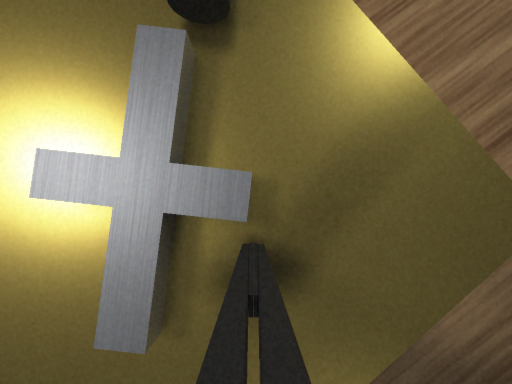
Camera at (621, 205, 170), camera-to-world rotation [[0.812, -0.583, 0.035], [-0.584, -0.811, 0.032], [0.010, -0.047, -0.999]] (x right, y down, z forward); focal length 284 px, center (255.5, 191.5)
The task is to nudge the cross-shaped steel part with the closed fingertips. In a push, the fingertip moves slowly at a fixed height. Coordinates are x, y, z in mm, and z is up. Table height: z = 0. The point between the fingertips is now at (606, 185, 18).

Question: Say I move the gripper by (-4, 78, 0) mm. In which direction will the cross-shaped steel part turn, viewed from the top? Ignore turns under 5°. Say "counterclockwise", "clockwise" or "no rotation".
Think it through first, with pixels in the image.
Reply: The push goes from (253, 252) to (162, 138).
In the image, it goes mostly up.
The center of mass is at (149, 186). Projected to the push's height, it's at (145, 185).
The push's line passes right of the center of mass.
Pushing up, right of the center of mass, turns it counterclockwise.
Answer: counterclockwise

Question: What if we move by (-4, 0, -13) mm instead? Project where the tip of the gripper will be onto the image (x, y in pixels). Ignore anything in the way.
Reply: (247, 252)

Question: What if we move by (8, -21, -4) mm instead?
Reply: (287, 273)

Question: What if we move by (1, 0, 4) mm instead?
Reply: (254, 253)
